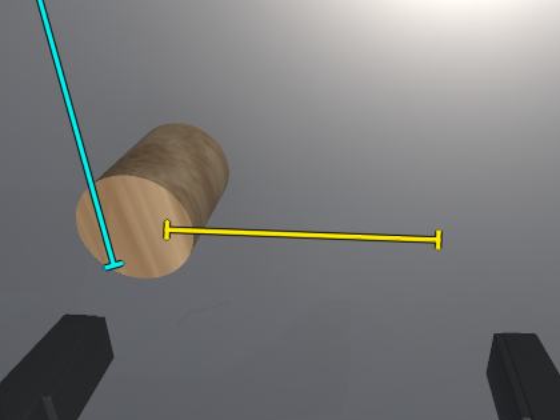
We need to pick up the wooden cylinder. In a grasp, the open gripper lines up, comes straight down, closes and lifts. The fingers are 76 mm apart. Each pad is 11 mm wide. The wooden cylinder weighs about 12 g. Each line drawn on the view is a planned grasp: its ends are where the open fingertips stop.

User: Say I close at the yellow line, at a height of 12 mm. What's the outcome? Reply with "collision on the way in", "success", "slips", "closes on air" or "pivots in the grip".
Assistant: collision on the way in
